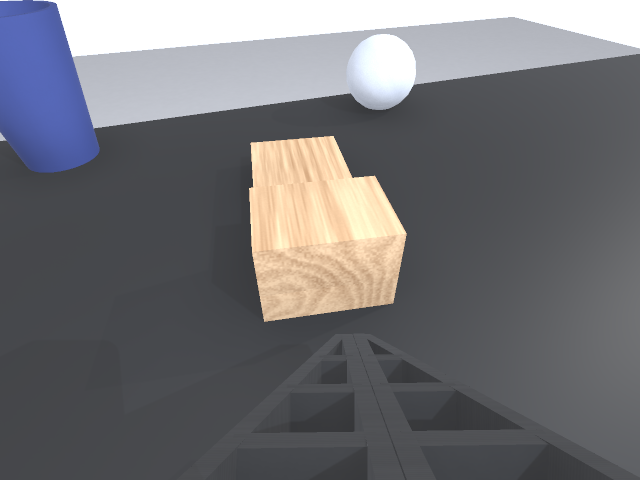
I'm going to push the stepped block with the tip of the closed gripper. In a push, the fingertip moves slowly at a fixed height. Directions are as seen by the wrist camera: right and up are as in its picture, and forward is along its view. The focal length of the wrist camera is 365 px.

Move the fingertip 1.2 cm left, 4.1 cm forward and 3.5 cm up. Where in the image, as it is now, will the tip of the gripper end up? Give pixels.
(315, 241)

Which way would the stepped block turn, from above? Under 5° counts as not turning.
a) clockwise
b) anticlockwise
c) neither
c
